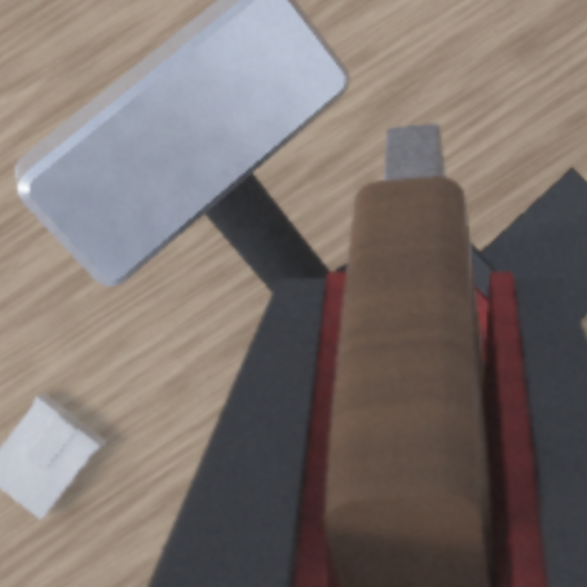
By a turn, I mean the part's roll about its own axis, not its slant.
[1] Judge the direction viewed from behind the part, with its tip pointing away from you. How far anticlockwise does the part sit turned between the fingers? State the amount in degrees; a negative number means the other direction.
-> 7
